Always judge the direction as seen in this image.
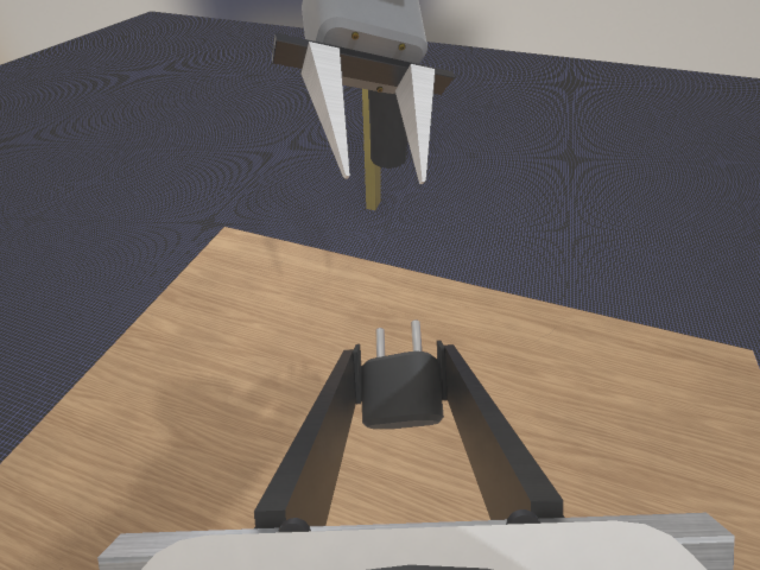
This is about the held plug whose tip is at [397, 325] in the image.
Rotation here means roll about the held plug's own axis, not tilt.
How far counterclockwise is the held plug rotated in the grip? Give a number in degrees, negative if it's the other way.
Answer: 24
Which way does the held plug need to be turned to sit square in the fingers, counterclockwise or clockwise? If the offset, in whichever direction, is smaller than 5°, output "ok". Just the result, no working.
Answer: clockwise
